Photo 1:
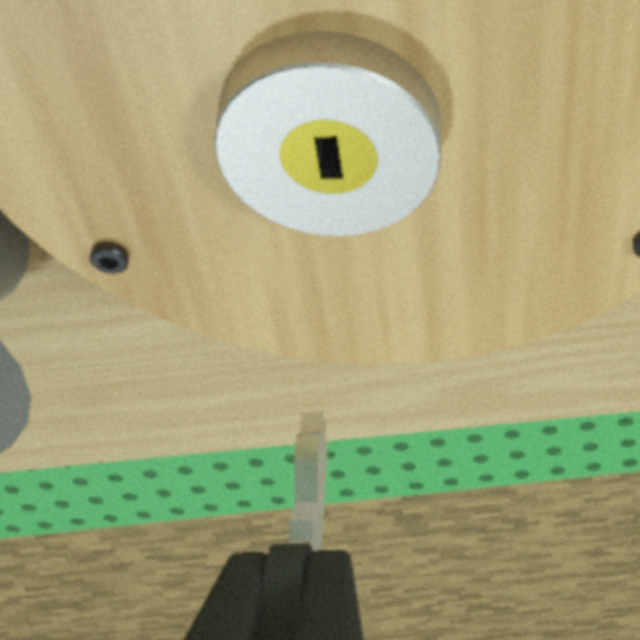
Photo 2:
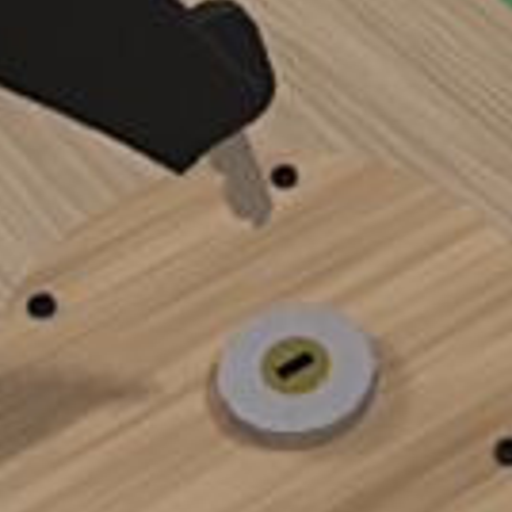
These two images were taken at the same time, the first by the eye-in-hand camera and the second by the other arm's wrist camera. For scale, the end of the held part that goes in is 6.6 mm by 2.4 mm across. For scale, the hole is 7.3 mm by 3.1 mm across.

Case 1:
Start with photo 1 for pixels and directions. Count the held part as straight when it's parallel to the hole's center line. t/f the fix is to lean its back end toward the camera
false
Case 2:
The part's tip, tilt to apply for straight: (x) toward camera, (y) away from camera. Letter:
x
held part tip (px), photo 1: [313, 417]
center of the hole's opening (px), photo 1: [328, 157]
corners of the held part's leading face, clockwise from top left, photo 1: [301, 412], [323, 411], [325, 423], [303, 424]
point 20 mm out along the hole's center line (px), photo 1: [321, 276]
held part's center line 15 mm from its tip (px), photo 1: [305, 529]
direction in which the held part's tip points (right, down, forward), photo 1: [-0.03, -0.79, 0.61]
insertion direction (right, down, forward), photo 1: [-0.03, -0.85, 0.53]
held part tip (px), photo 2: [257, 222]
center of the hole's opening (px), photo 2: [295, 365]
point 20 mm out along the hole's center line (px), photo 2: [277, 300]
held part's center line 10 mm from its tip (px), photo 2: [239, 181]
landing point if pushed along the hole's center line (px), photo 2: [295, 365]
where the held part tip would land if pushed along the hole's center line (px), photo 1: [328, 158]
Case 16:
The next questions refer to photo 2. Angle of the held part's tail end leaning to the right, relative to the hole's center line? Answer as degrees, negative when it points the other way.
-5
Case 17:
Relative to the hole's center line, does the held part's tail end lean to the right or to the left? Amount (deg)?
5° left
